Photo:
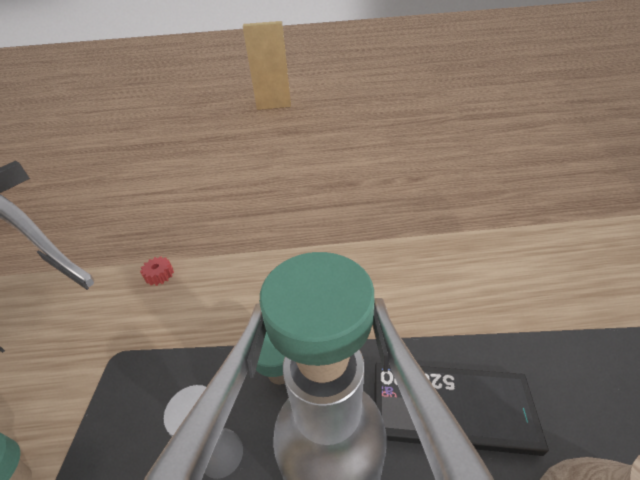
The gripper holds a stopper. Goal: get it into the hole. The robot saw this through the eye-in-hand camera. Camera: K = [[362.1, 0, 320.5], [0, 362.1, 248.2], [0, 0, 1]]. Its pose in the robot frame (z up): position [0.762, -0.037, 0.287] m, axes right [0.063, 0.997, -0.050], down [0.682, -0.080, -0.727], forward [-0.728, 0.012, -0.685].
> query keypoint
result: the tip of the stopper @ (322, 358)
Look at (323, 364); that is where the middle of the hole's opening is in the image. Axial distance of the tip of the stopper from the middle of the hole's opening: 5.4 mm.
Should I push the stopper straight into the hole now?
Yes. It's lined up and straight, so slide it straight in.
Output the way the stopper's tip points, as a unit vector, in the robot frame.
[0.00, 0.00, -1.00]
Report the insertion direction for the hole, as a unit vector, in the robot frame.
[0.00, 0.00, -1.00]
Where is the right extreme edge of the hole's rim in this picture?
(356, 361)
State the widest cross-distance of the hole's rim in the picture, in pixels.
67 px
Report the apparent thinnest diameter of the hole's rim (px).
61 px
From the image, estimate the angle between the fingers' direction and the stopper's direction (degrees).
65 degrees
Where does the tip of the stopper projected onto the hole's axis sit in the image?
(322, 358)
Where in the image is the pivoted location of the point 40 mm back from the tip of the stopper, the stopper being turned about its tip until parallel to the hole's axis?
(317, 300)
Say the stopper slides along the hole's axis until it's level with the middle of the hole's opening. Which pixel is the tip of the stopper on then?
(323, 364)
